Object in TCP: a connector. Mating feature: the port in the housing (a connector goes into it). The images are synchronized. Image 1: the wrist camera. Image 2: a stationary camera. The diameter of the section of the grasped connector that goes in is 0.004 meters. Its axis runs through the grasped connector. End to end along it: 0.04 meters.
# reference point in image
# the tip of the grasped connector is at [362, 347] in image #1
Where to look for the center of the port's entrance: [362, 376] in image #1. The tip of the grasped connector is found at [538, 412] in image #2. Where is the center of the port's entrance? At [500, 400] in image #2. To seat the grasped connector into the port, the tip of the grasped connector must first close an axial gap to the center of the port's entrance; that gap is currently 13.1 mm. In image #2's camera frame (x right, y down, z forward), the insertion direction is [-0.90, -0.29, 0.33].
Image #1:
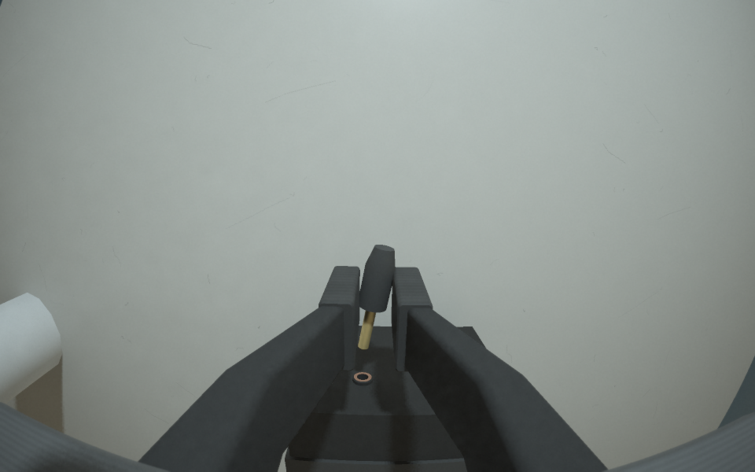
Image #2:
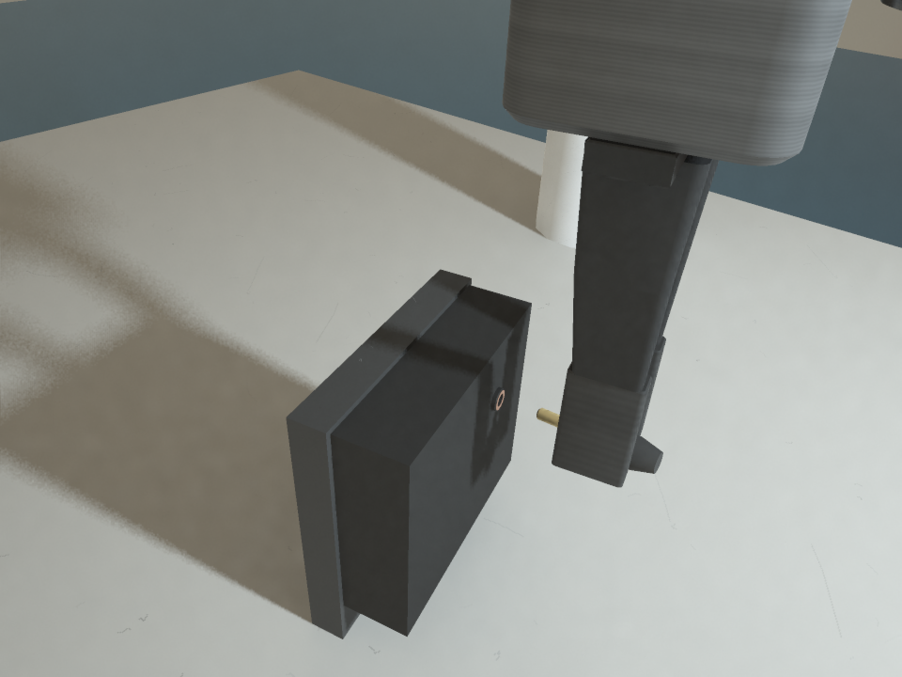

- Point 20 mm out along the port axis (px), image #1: [363, 331]
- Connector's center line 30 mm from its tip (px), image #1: [378, 274]
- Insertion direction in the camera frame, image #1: [-0.04, 0.98, 0.18]
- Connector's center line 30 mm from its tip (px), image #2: [626, 449]
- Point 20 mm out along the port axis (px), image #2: [558, 420]
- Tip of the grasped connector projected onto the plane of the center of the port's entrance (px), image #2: [500, 399]
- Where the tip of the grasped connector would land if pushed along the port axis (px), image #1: [362, 376]
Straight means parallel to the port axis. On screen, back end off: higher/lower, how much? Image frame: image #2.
Lower, 3°
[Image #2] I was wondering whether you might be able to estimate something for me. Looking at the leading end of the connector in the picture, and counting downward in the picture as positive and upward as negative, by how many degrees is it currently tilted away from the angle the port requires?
-3°
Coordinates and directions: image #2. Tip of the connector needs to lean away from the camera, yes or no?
No
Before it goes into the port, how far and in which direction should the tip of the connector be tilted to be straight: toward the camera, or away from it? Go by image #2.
9° toward the camera
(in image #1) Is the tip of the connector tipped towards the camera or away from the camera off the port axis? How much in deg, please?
Away, 4 deg
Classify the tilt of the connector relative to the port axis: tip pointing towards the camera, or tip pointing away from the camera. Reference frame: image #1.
Away
